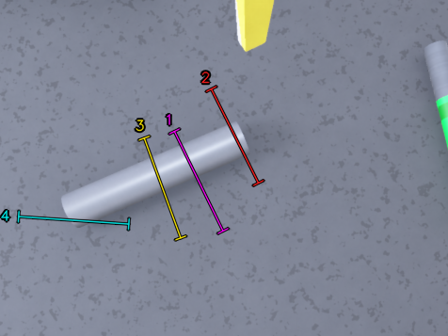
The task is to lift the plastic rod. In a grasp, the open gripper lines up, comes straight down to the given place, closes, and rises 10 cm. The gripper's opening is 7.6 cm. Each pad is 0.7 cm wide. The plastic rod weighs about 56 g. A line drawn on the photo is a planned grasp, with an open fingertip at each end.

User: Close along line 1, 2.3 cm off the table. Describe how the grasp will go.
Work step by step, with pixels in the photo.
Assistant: Open fingertips: (174, 131) and (223, 230)
Way in: clear.
The fingers overlap it by 0.2 cm from their tips.
They only catch its edge, so the first finger pushes it aside.
Answer: A finger catches its edge, and pushes it aside.
